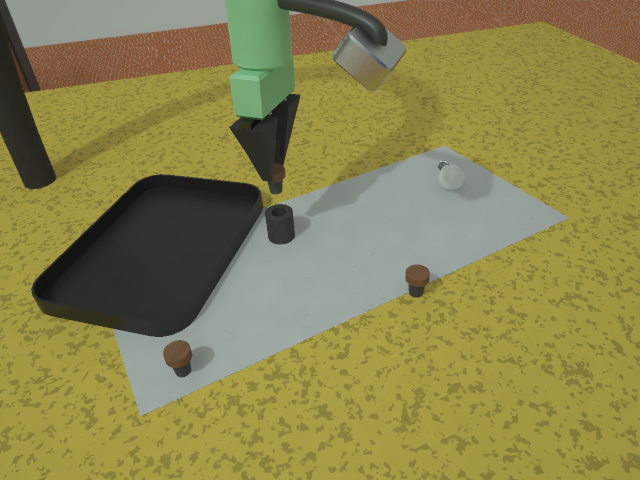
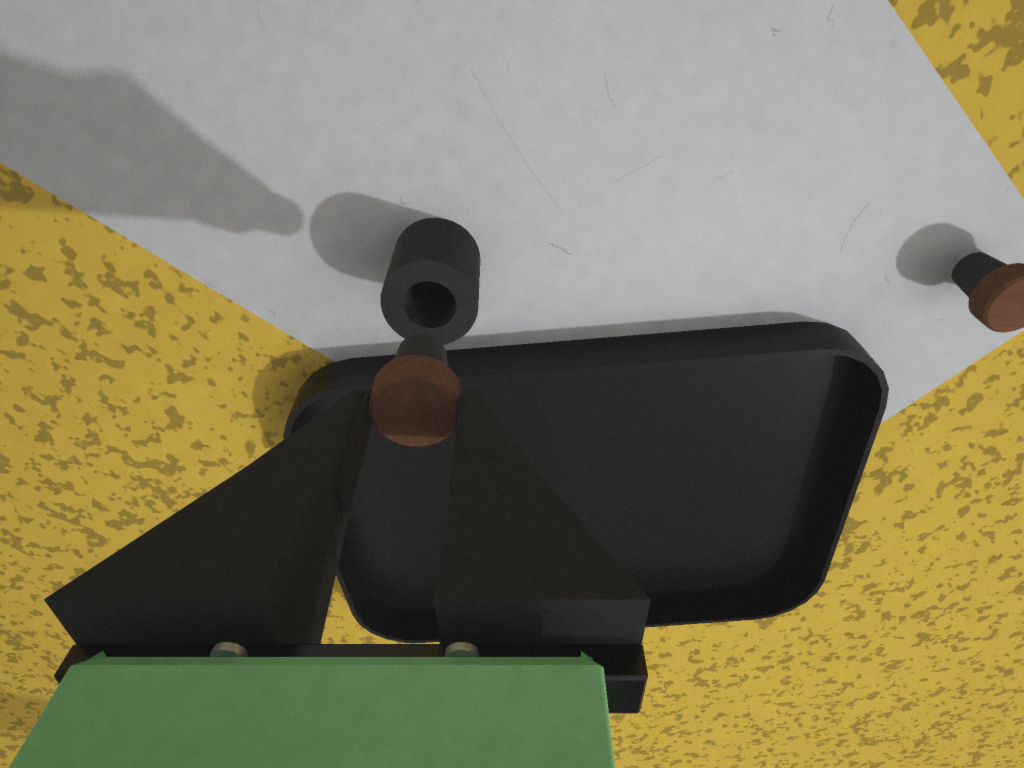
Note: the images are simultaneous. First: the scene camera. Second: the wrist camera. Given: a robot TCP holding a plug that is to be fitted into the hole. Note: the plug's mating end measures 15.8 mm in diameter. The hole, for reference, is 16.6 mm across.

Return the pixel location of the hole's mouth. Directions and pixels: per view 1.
[278, 212]
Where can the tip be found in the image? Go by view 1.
[276, 190]
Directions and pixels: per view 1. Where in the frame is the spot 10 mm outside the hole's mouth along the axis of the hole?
[277, 204]
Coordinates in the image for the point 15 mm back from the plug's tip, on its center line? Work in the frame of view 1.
[274, 178]
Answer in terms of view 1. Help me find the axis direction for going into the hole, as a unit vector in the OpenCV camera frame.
[0.06, 0.79, 0.61]
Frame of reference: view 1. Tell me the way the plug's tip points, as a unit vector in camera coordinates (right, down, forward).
[0.03, 0.76, 0.65]
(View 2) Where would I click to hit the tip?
[422, 354]
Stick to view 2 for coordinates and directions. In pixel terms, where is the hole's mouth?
[429, 305]
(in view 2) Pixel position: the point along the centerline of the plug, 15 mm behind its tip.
[418, 385]
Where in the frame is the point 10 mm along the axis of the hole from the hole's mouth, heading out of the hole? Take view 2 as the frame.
[426, 321]
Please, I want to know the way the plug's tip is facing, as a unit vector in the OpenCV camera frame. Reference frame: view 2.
[-0.06, -0.57, 0.82]
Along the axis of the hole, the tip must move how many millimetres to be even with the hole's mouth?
27 mm
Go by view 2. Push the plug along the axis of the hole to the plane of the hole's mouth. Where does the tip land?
[430, 305]
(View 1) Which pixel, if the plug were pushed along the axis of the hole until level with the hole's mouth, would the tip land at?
[278, 212]
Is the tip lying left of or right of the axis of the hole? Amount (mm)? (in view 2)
0 mm
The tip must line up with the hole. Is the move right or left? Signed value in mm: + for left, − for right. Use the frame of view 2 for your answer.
0
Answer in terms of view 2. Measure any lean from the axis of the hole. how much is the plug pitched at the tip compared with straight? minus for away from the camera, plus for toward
-2.6°
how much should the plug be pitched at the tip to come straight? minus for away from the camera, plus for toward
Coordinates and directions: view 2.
+2.6°
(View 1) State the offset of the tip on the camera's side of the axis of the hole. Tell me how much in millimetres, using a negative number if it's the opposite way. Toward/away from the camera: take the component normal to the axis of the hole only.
0
